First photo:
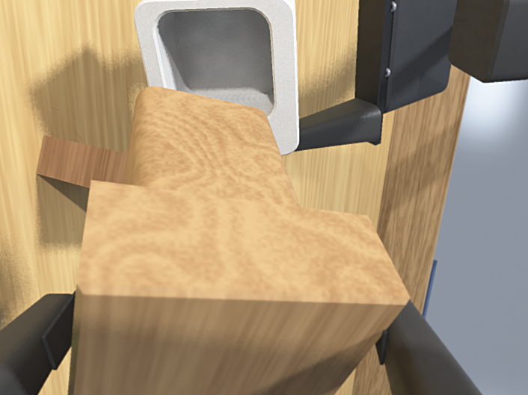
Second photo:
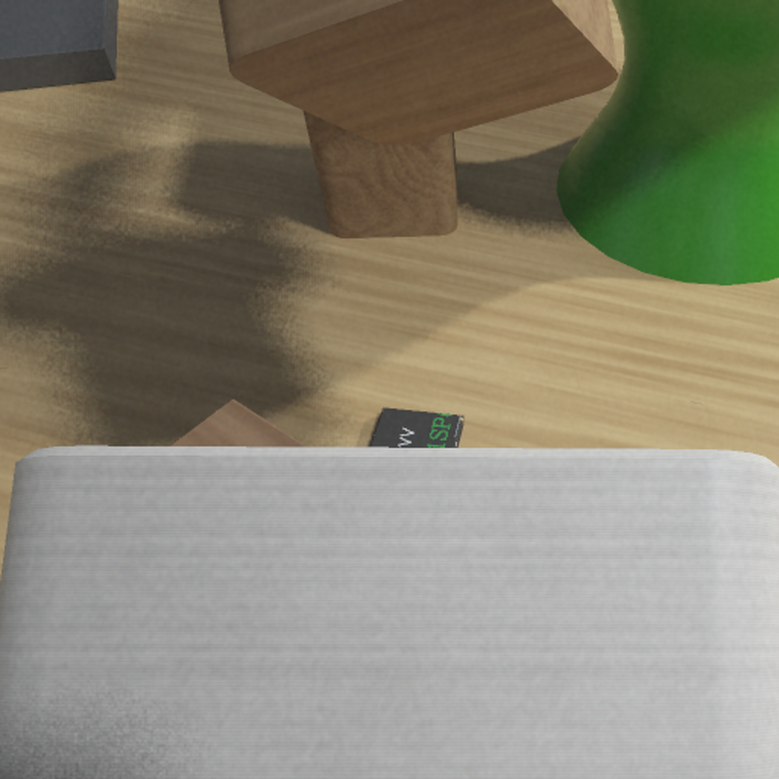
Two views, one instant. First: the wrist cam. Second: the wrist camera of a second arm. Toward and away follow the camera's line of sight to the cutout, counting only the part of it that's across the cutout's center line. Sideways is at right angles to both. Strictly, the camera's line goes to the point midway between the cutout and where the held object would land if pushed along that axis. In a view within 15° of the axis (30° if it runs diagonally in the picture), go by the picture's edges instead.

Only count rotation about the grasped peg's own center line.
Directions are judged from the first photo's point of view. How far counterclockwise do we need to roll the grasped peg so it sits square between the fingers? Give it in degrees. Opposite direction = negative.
21

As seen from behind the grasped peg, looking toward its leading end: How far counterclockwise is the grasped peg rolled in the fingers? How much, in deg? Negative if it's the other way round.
-21

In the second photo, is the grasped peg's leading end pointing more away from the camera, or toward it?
Toward

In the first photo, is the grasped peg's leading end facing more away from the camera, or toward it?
Away
